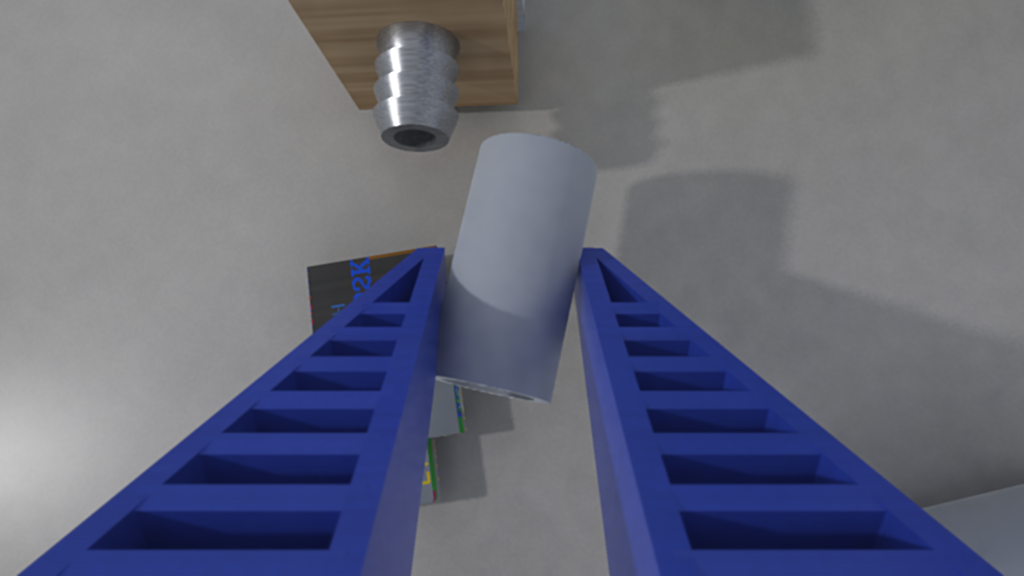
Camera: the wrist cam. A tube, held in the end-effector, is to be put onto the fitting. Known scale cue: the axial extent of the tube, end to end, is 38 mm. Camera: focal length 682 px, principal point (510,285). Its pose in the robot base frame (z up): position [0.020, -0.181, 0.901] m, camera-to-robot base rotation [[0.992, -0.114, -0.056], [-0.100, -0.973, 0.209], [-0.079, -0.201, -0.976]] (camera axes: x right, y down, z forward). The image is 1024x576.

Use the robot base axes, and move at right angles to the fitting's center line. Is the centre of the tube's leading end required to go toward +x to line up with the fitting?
No
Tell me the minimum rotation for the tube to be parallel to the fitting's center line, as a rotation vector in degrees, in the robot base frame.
[1, 0, 12]
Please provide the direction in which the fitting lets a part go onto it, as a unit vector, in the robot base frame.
[0.10, 0.99, 0.00]
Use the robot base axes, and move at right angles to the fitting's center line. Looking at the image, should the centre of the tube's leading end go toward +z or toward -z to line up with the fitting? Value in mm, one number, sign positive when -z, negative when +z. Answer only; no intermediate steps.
-1.2
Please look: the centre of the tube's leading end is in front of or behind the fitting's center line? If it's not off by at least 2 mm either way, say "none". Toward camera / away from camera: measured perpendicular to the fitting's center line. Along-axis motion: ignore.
none
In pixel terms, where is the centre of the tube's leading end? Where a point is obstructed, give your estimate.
(539,160)
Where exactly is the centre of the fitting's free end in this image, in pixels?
(415,138)
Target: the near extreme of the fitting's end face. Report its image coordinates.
(412,124)
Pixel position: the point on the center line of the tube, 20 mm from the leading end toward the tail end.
(513,275)
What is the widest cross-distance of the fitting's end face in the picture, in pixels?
68 px
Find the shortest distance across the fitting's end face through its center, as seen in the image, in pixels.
27 px
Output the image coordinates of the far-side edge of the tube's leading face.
(534,180)
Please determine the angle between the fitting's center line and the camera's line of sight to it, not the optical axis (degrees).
66°
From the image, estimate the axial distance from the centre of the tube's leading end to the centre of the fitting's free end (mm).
3.9 mm
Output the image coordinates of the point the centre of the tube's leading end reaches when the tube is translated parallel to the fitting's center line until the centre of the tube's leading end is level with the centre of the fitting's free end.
(538,137)
